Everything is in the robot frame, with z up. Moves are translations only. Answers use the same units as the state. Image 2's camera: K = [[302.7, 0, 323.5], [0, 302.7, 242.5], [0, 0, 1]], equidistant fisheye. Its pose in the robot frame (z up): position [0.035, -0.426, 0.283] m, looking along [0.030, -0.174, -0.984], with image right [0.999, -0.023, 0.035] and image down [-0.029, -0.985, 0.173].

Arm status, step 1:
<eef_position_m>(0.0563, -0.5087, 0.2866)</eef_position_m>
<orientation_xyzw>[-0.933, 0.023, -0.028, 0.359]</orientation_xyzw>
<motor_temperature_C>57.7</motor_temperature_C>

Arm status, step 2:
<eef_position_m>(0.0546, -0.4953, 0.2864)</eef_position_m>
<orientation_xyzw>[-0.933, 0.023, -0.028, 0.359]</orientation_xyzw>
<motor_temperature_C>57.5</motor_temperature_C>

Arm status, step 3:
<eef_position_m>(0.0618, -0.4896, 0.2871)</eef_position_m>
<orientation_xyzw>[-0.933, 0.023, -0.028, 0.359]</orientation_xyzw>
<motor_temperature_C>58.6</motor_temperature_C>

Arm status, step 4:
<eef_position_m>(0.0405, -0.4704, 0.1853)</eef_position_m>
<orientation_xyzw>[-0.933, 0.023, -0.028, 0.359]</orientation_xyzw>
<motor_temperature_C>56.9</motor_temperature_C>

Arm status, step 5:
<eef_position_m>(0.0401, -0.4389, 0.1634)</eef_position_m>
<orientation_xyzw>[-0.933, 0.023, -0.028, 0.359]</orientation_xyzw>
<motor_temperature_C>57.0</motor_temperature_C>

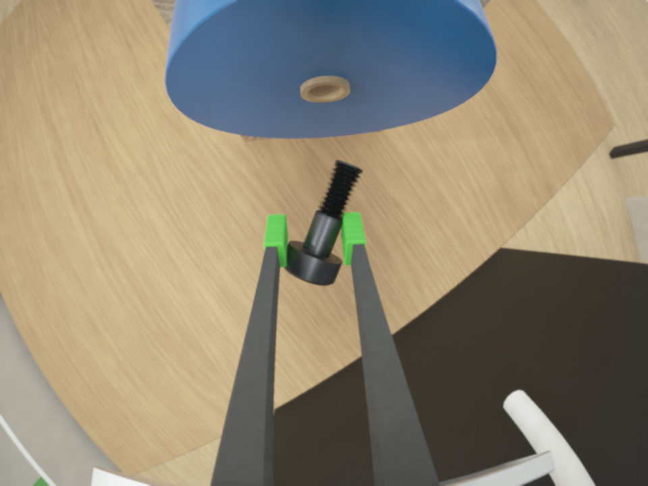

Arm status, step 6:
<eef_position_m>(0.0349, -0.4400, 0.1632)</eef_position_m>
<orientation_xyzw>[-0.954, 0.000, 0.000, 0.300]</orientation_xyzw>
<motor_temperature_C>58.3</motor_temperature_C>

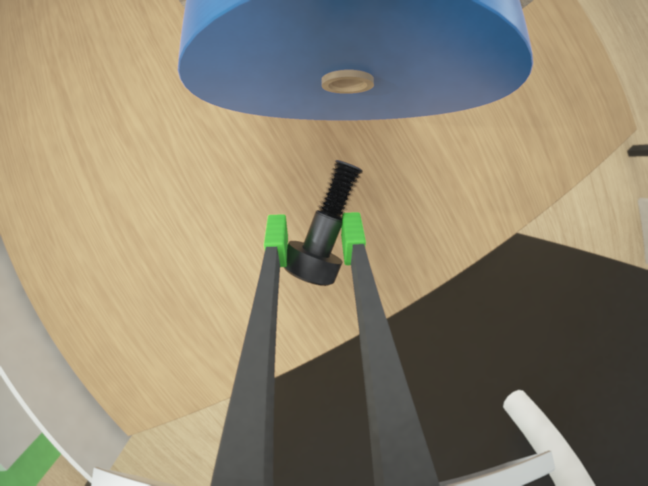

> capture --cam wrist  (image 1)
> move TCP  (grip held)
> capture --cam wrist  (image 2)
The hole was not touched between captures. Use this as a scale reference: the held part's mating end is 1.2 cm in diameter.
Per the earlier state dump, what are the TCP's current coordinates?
(0.0349, -0.4400, 0.1632)

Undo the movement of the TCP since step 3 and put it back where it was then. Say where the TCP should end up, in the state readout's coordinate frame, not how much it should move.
(0.0618, -0.4896, 0.2871)

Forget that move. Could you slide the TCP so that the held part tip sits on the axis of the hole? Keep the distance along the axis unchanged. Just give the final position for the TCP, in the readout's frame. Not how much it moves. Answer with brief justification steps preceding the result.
Now at (0.0349, -0.4400, 0.1632)
Move by (0.0004, 0.0000, -0.0002)
x: 0.0349 + 0.0004 = 0.0353
y: -0.4400 + 0.0000 = -0.4400
z: 0.1632 - 0.0002 = 0.1630
=> (0.0353, -0.4400, 0.1630)
